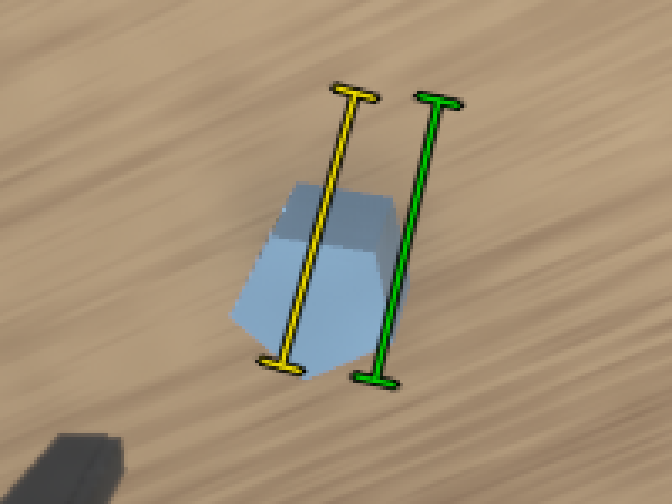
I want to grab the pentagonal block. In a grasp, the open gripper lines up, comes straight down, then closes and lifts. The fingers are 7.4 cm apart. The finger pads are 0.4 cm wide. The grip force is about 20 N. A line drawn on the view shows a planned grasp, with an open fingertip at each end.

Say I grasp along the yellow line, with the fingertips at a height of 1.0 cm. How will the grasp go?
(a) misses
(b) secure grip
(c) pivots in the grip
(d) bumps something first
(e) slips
b
